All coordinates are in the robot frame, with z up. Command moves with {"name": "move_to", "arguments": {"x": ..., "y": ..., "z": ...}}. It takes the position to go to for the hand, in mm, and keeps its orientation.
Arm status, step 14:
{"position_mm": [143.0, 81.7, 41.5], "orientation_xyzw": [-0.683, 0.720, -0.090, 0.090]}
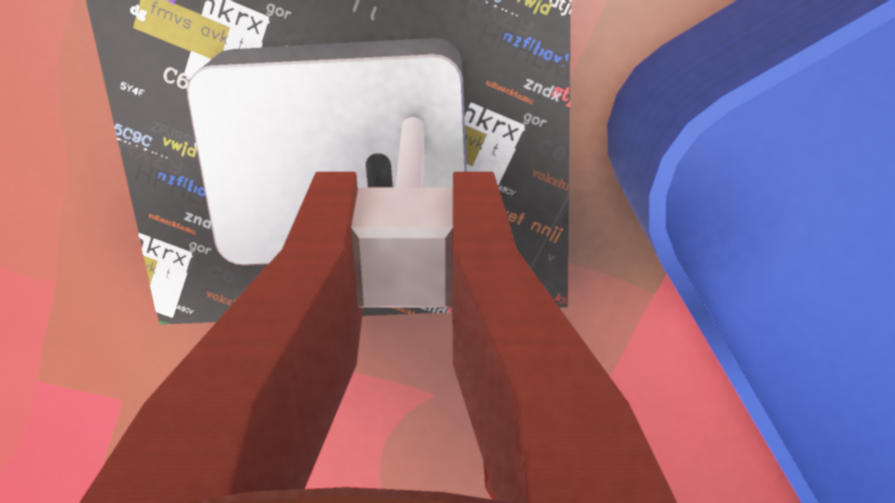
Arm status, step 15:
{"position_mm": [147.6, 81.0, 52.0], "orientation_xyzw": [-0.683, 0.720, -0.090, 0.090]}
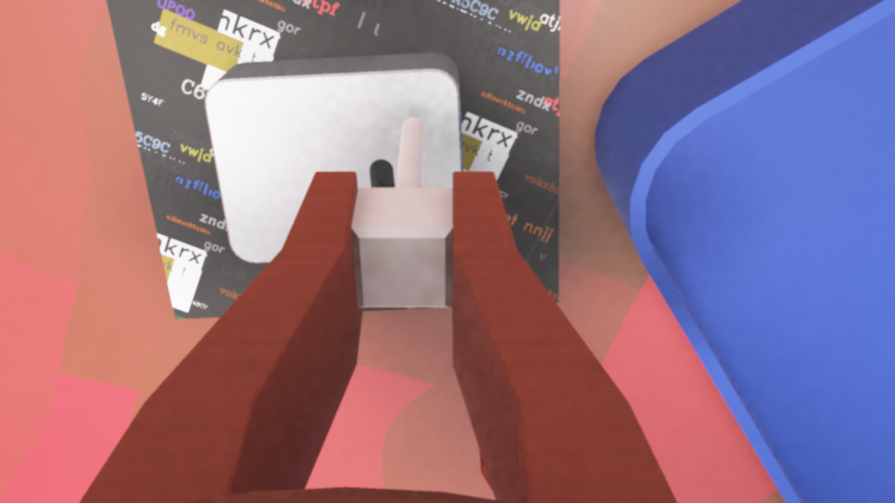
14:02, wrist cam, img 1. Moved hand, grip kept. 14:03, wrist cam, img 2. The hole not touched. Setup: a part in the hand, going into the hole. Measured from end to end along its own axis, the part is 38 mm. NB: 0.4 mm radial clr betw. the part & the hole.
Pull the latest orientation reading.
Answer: [-0.683, 0.720, -0.090, 0.090]
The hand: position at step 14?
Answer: [143.0, 81.7, 41.5]
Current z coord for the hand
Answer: 52.0 mm
